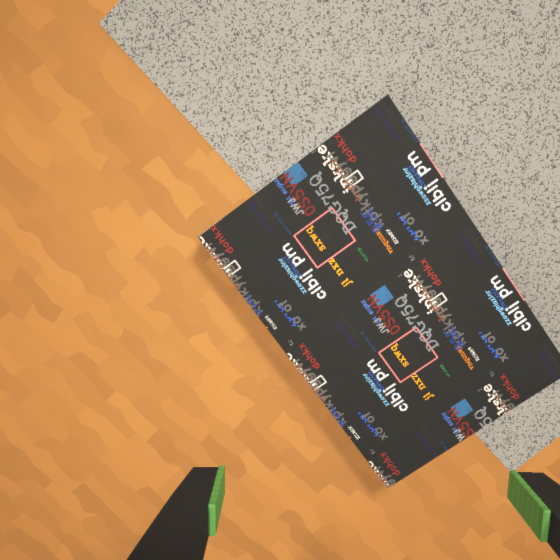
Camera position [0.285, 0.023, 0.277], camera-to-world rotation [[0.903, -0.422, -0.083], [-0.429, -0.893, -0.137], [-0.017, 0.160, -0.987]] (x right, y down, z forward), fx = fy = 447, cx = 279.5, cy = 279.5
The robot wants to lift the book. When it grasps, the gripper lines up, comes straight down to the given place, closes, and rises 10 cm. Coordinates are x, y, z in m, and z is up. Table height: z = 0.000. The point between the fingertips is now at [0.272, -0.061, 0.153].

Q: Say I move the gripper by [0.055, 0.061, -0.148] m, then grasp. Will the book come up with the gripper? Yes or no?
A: No
